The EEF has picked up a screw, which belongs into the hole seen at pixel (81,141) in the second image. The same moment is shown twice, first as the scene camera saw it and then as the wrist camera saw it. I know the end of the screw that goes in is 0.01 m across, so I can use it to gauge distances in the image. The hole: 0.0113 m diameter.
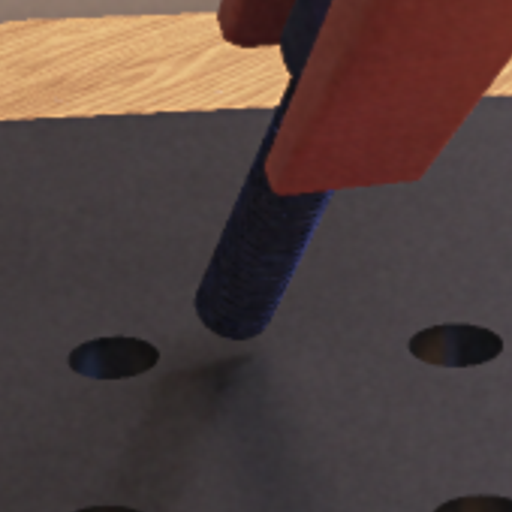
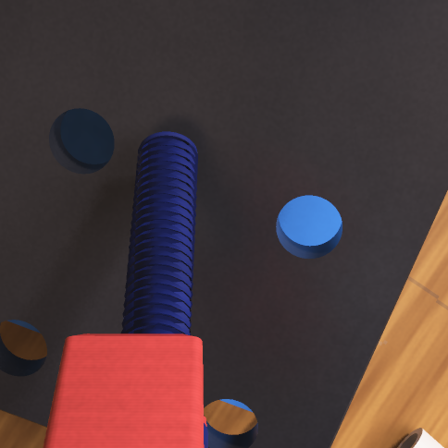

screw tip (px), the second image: (168, 151)
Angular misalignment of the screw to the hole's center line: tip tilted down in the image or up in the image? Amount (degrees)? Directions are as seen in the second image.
up, 33 deg
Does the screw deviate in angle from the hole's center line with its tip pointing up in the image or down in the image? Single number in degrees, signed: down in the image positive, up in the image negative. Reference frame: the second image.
-33
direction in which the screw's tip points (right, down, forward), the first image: [-0.10, 0.46, 0.88]
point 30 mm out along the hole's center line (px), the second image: (28, 184)
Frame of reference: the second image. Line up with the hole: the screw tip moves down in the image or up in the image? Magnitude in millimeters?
up, 1 mm
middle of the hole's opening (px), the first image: (113, 357)
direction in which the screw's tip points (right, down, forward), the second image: [0.00, -0.79, 0.62]
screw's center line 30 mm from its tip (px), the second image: (158, 299)
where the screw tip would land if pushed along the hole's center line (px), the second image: (171, 146)
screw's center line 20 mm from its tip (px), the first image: (274, 217)
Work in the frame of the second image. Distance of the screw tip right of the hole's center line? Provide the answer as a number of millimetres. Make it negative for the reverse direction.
15
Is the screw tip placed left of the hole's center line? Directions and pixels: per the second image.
no
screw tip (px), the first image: (232, 307)
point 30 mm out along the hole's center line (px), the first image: (101, 133)
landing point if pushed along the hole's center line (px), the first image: (233, 335)
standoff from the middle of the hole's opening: 4 mm
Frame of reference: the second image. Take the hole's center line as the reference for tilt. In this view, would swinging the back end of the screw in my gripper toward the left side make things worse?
No
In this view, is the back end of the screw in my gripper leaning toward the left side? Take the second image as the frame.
No
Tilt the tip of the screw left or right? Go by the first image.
Right
